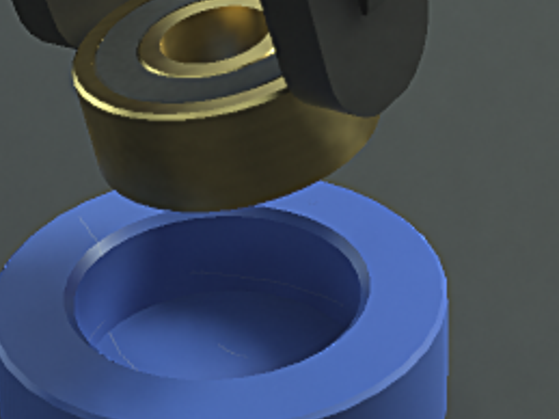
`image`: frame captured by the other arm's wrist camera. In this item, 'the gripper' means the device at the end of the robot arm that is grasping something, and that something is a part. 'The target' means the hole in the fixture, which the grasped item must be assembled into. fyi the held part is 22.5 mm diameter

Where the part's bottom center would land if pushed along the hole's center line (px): (245,260)
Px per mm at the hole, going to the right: 12.6
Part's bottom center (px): (237,126)

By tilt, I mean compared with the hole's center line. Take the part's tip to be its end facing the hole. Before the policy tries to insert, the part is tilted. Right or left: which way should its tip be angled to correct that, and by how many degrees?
Left, 9 degrees

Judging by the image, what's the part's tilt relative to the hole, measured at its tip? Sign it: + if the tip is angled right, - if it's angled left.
9°

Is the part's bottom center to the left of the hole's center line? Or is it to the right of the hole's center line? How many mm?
Right, 2.4 mm

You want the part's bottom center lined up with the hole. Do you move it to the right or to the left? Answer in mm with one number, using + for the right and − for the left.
-2.4
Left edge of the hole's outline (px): (73,294)
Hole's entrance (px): (216,285)

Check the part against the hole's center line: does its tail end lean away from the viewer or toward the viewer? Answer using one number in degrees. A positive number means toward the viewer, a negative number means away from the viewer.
3

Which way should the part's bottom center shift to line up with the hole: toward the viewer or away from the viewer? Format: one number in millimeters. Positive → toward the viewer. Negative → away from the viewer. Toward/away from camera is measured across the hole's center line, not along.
3.3

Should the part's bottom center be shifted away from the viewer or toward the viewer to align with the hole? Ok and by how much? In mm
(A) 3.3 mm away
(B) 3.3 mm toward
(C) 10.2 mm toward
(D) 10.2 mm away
B
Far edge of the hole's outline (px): (213,209)
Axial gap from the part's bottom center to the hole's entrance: 12.4 mm
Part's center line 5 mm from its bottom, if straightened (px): (234,68)
